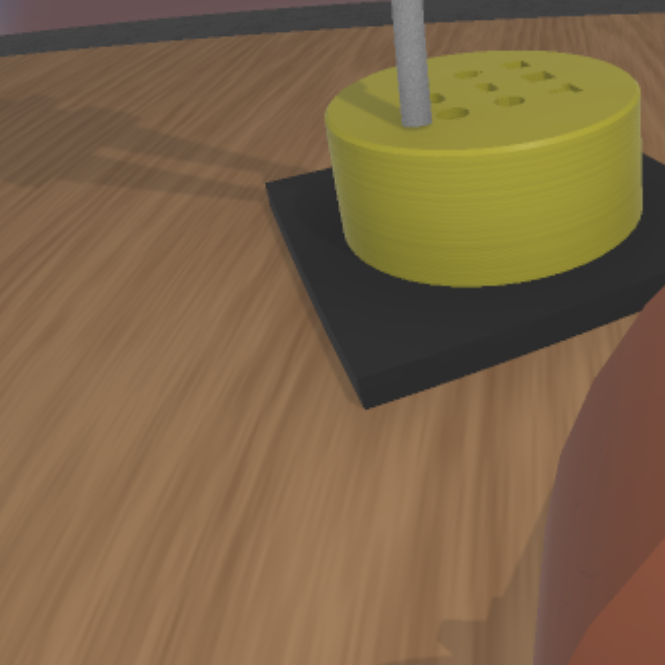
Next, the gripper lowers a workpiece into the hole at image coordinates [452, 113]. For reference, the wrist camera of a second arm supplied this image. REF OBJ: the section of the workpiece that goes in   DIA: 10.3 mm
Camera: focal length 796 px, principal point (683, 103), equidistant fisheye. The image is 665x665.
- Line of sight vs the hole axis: 71°
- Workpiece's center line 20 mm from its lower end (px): (411, 64)
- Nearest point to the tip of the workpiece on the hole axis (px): (452, 110)
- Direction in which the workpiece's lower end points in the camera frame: [0.04, 0.98, 0.18]
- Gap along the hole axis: 0.9 mm
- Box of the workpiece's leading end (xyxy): [402, 120, 432, 126]

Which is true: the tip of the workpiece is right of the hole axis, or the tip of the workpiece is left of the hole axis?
Left

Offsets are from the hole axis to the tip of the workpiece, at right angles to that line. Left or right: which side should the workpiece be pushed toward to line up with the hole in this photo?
right
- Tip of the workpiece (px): (417, 123)

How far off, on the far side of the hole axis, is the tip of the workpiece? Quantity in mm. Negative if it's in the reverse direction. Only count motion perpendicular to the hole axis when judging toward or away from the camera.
-9.1

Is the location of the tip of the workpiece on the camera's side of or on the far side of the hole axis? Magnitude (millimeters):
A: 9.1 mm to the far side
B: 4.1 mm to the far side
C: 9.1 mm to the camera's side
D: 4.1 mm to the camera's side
C

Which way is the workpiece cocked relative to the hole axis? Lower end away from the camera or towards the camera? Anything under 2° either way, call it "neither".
Towards

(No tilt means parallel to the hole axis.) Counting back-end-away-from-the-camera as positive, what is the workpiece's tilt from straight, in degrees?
9 degrees
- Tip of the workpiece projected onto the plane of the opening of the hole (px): (417, 126)
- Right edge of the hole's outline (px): (469, 111)
